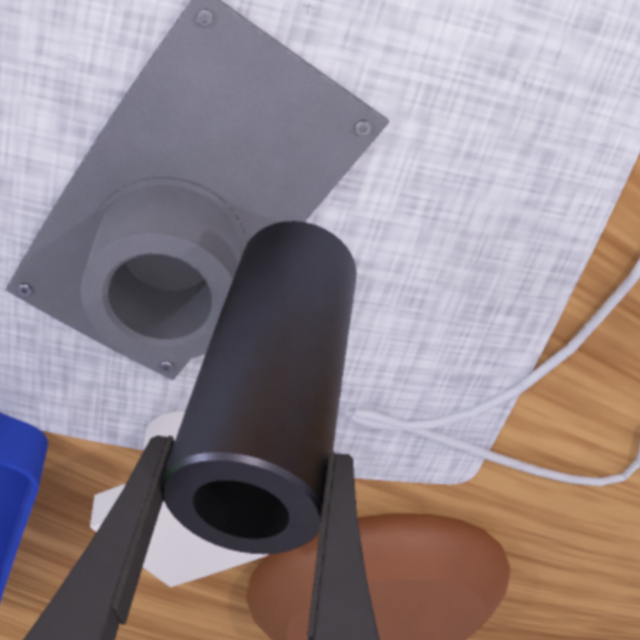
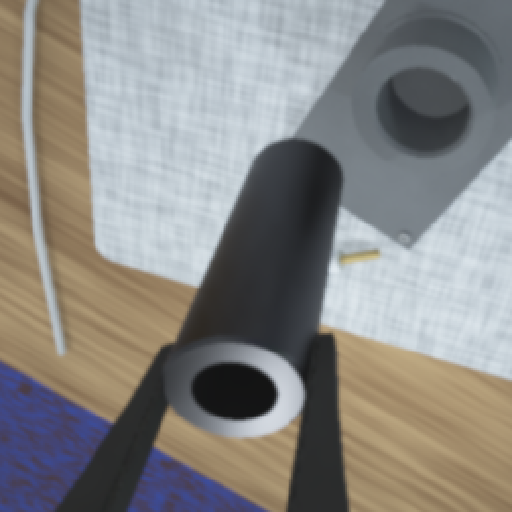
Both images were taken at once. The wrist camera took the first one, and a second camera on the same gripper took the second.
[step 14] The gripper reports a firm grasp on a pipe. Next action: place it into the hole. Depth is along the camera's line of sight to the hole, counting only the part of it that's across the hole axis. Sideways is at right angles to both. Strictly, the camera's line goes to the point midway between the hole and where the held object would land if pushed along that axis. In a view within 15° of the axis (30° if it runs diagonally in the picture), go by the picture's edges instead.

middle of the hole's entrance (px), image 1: x=159, y=301
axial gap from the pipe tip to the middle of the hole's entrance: 12.3 mm
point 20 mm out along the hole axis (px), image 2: x=409, y=146
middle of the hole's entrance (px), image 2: x=421, y=113
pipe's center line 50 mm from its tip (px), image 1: x=262, y=415
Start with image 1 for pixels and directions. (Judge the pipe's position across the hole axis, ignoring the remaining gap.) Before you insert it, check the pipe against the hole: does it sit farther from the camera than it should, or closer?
Closer
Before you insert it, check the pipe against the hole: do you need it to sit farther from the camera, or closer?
Farther
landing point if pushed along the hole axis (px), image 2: x=310, y=157
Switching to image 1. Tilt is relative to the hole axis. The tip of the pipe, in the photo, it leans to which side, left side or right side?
right
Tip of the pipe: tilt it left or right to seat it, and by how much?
Left by 11°
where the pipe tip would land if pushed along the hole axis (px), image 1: x=296, y=243
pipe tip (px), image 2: x=296, y=178
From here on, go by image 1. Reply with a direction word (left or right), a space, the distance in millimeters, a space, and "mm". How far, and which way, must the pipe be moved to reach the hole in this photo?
left 35.9 mm
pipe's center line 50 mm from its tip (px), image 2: x=261, y=300
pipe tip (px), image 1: x=298, y=270
